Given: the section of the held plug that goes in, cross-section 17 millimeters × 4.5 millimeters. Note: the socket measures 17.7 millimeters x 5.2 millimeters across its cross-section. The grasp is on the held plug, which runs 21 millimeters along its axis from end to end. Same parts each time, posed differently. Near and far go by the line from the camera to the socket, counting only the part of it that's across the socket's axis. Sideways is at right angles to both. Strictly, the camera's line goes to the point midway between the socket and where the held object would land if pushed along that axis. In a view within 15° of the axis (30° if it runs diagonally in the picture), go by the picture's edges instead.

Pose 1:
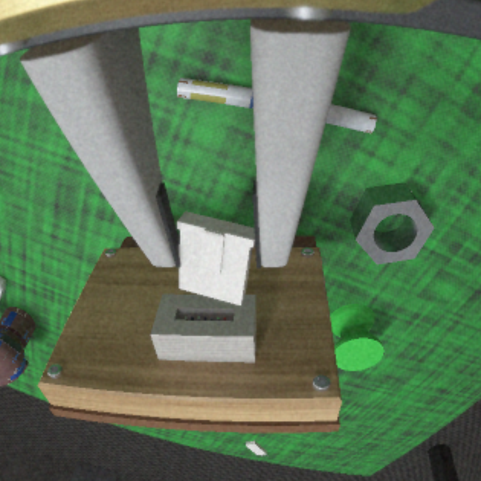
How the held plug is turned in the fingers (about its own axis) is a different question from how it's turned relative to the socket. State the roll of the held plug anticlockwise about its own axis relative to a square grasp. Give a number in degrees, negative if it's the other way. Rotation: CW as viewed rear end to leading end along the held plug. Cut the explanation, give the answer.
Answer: -11.5

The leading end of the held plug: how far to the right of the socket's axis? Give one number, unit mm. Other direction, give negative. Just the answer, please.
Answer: 3.0

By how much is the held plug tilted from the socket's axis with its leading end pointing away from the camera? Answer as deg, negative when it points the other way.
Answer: 2.2

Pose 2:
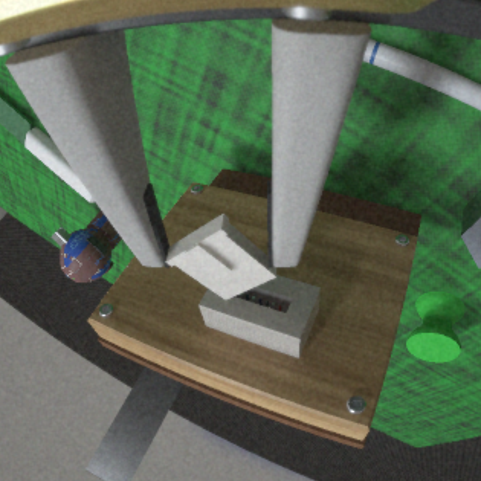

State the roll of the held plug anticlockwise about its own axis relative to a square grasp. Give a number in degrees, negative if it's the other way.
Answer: 0.0

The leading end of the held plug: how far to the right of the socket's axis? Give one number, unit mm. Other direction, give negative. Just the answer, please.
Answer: -1.8

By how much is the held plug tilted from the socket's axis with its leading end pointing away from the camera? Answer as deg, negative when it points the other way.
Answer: -5.7

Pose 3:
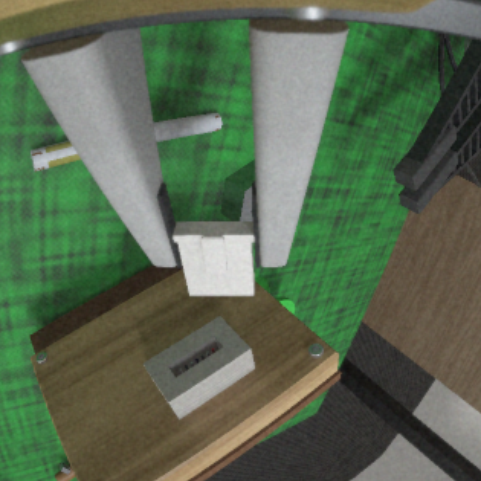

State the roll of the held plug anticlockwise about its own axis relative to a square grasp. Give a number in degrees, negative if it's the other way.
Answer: 0.0

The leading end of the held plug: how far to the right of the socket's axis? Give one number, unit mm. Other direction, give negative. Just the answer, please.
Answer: 13.0

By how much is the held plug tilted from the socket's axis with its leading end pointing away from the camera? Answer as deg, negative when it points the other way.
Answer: 2.8

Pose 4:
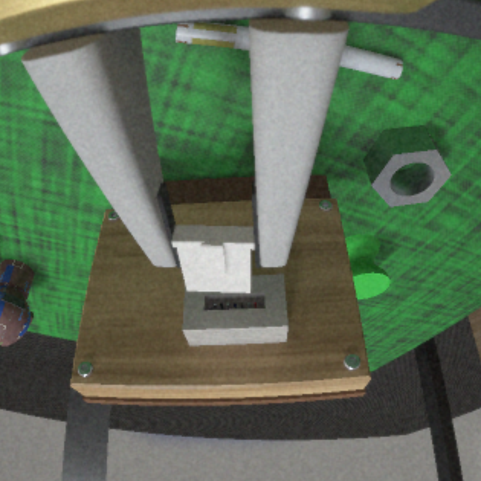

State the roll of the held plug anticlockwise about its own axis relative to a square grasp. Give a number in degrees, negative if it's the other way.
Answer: 0.0

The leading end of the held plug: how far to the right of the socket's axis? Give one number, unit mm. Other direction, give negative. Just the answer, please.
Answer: -3.4

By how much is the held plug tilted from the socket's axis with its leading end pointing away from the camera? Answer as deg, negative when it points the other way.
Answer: -2.0

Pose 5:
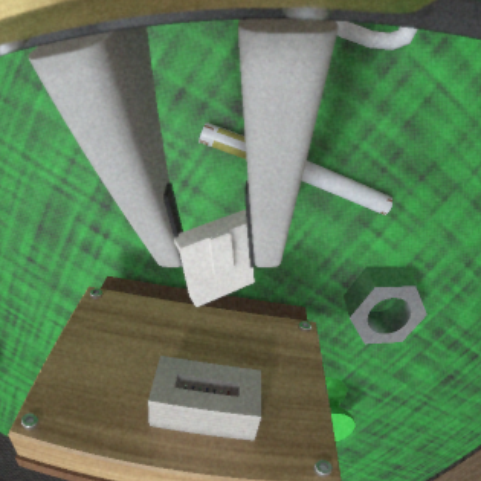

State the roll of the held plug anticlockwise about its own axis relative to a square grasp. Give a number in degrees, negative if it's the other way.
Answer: 31.1

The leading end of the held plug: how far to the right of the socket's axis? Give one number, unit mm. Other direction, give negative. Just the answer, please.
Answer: 0.2

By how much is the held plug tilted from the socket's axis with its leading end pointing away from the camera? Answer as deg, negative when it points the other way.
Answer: 14.0

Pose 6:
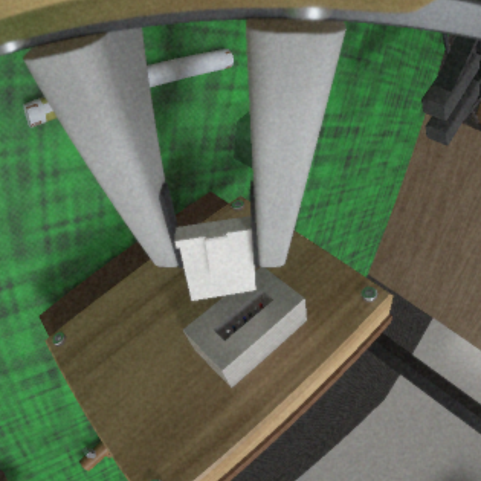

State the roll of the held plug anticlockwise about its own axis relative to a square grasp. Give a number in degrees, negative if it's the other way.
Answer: 13.2

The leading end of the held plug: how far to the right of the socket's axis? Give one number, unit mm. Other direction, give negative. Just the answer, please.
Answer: -3.1

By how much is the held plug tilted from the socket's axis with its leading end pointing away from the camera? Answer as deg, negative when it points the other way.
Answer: -3.4

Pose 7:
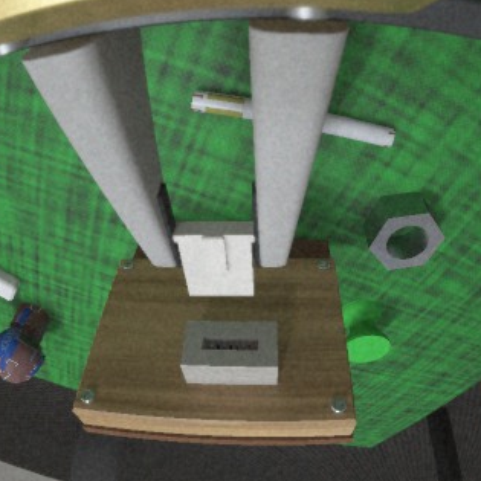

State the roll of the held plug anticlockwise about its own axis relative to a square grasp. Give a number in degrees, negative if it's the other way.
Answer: 0.0

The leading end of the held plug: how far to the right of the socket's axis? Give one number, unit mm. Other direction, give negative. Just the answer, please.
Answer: 0.0

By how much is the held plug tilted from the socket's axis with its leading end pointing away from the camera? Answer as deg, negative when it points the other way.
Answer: 0.0

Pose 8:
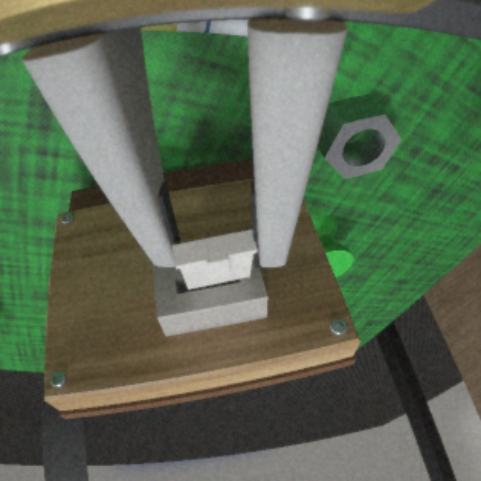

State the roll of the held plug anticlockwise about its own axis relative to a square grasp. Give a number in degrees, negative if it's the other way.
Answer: 14.3

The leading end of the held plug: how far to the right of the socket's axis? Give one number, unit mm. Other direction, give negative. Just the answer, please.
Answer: 3.0

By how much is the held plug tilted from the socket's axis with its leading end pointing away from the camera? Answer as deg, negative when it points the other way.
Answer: 17.2
